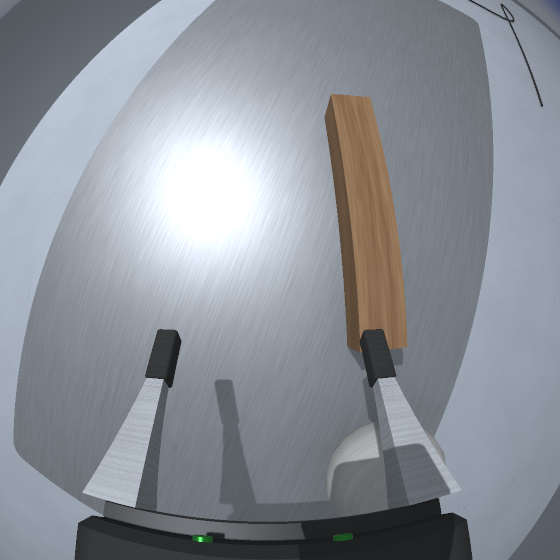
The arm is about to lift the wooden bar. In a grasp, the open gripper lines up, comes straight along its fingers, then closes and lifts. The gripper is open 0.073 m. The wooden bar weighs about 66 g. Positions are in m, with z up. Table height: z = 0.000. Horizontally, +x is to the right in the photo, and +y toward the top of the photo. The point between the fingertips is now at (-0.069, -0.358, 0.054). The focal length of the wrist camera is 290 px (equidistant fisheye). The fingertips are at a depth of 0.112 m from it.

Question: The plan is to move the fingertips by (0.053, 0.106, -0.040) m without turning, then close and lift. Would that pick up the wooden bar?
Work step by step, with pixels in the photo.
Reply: Open fingertips: (299, 151) and (408, 160)
Their height above the table: 0.014 m
Way in: clear.
The fingers overlap it by 0.022 m from their tips.
Width at the pads: 0.027 m
Once gripped, the pads press on it head-on.
Weight: about 66 g
Center of mass: (364, 211)
The pads can hold that.
Answer: Yes.
